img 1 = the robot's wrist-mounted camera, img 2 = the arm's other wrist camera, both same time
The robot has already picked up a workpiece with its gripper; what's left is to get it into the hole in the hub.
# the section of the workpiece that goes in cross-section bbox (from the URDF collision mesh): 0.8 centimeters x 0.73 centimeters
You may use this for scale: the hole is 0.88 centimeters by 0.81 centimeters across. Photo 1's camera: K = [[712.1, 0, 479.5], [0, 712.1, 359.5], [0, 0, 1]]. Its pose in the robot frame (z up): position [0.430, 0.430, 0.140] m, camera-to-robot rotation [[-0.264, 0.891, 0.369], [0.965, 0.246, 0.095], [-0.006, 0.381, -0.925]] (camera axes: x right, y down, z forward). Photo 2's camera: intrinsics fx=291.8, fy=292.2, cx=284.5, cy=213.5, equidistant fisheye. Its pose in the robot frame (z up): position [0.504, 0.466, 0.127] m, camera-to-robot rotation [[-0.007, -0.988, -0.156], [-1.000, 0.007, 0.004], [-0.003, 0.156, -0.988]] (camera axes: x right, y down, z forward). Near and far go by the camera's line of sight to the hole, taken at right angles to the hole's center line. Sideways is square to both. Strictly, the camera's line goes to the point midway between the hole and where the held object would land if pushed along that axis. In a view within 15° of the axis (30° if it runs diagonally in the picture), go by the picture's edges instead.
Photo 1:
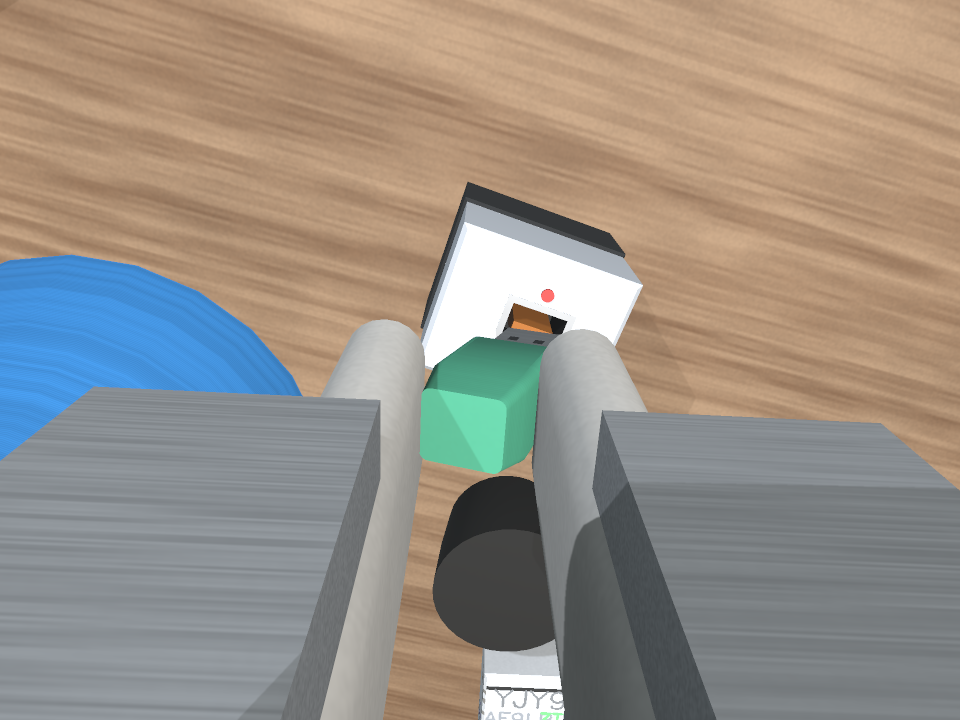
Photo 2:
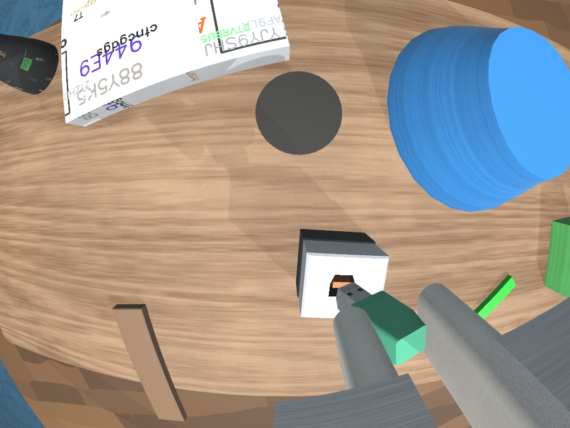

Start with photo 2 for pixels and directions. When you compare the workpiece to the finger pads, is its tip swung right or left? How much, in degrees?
18.3° left
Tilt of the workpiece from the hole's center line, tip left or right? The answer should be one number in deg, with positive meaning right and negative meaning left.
-16.2
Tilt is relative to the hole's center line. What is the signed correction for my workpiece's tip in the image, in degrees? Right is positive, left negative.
16.2°
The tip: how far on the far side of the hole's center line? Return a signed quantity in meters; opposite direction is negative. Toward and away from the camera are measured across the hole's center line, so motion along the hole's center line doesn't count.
0.000
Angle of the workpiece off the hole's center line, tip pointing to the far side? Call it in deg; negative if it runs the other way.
-9.9
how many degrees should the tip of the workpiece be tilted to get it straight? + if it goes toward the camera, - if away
-9.9°
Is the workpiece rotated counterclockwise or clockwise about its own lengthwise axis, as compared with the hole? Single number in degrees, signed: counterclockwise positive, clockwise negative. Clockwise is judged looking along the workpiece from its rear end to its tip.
16.6
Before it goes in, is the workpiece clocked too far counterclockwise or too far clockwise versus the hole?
counterclockwise
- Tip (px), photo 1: (533, 355)
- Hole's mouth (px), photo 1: (531, 335)
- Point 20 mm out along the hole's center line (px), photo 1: (540, 390)
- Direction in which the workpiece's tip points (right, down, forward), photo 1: [0.31, -0.26, 0.92]
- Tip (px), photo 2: (346, 294)
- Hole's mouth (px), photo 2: (342, 286)
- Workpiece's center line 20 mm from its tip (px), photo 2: (384, 324)
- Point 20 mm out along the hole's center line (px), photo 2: (355, 313)
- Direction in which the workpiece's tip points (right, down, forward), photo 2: [-0.32, -0.17, 0.93]
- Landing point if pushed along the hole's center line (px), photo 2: (342, 285)
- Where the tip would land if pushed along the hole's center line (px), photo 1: (530, 337)
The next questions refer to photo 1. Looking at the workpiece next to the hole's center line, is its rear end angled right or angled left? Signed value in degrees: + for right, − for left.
-16.2
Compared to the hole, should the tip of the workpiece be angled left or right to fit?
Left.
